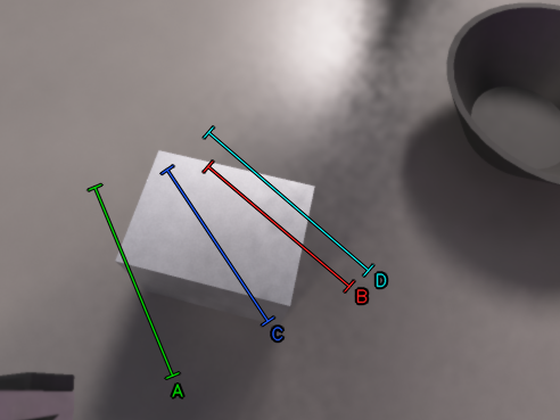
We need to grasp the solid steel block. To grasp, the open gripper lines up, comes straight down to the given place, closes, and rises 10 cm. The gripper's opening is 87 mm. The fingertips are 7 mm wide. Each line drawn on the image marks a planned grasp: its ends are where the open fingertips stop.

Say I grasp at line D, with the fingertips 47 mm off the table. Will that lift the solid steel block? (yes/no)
no
